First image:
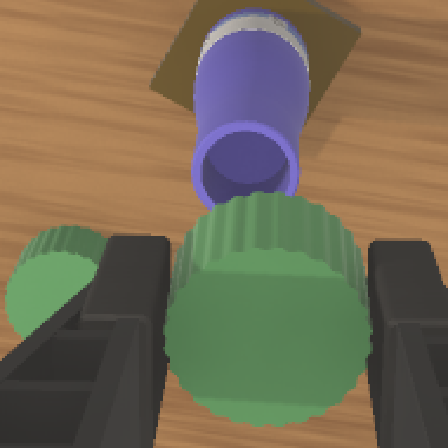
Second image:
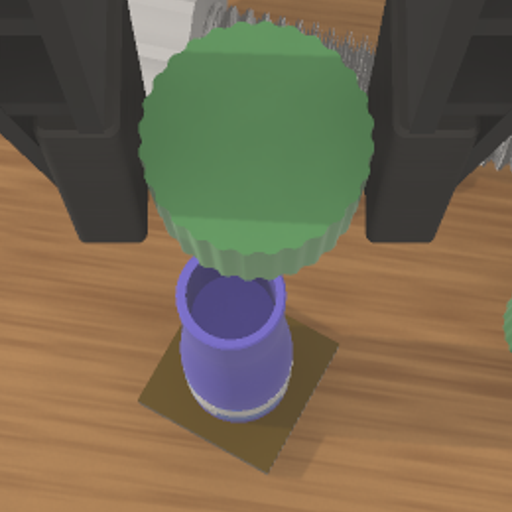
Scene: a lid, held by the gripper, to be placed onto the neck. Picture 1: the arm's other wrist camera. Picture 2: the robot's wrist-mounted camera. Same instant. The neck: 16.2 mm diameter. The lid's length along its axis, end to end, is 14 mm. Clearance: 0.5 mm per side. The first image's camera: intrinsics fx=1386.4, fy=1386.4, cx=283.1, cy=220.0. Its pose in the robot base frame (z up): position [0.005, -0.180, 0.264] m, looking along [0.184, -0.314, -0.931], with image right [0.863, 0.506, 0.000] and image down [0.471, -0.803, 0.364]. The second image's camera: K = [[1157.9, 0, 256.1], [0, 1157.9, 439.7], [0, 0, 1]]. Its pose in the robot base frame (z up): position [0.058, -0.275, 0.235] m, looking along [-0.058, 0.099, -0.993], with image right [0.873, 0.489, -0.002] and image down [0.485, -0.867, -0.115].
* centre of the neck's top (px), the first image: (245, 173)
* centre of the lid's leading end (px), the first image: (269, 278)
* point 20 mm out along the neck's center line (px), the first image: (242, 222)
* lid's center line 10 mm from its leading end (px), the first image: (268, 321)
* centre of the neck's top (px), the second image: (230, 294)
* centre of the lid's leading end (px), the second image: (256, 176)
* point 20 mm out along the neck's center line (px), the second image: (227, 257)
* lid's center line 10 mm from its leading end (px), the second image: (256, 150)
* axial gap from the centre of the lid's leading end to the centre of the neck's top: 43.9 mm
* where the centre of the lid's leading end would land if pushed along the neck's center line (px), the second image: (257, 278)
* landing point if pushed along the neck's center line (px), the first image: (272, 158)
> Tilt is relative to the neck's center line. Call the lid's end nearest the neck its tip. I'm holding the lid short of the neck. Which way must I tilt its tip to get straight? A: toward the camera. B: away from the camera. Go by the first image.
B
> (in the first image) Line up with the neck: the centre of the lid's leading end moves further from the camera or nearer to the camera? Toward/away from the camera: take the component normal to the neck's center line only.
further
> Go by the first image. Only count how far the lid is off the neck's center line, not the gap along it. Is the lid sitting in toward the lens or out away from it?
in
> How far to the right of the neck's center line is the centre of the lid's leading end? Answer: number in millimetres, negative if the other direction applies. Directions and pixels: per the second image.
+3.9
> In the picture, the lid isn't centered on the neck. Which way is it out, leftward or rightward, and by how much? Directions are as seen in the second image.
Rightward, 3.9 mm
